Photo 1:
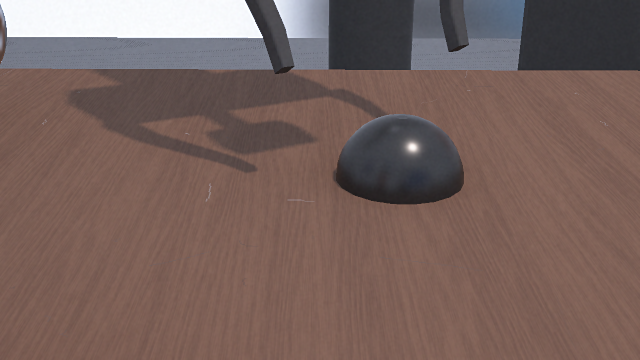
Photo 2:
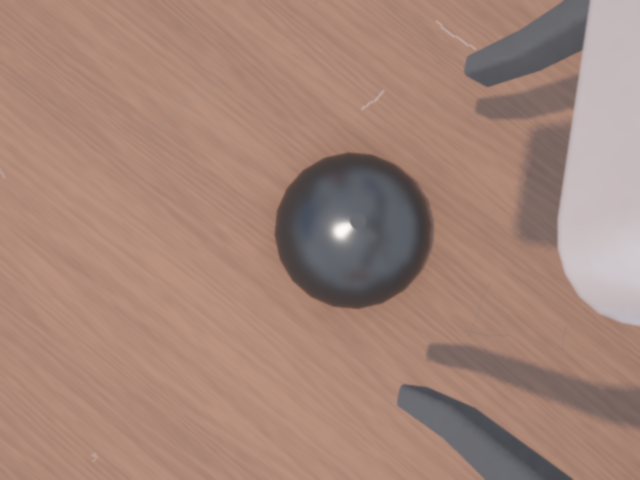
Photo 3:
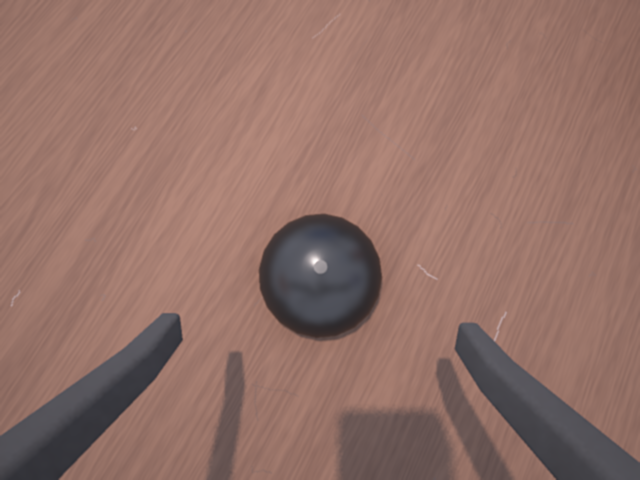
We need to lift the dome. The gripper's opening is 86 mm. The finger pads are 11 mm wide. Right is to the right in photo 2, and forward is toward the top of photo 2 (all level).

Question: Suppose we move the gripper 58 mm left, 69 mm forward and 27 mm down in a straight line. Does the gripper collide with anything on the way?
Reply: No
